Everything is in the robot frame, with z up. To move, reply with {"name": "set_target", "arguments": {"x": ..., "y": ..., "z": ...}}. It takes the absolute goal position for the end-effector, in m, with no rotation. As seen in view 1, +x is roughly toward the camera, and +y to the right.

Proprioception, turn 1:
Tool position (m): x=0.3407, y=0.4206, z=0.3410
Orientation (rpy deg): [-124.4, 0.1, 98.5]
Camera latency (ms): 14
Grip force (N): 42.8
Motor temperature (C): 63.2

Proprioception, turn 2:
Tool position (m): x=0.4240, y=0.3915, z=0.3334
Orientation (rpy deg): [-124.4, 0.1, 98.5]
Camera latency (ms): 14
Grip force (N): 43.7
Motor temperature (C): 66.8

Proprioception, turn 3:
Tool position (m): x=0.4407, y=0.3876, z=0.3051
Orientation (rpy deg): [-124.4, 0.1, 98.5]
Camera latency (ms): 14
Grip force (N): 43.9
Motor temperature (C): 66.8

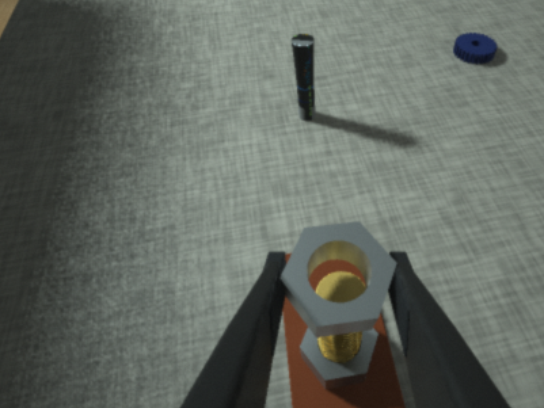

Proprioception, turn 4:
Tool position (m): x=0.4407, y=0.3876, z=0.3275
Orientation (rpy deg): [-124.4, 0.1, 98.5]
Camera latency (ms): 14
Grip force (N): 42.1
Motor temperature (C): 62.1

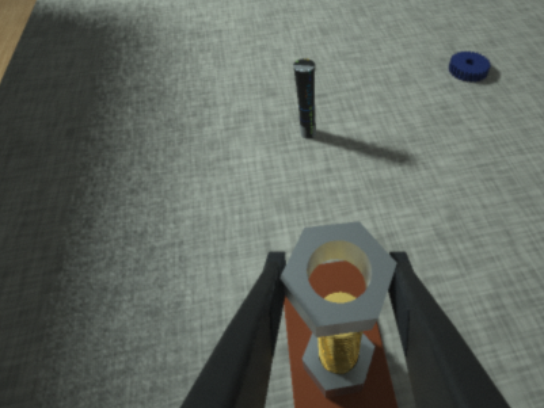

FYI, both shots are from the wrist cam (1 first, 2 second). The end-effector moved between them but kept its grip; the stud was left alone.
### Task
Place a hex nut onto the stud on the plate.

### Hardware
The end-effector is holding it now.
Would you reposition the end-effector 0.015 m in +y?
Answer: {"name": "set_target", "arguments": {"x": 0.4407, "y": 0.4026, "z": 0.3275}}
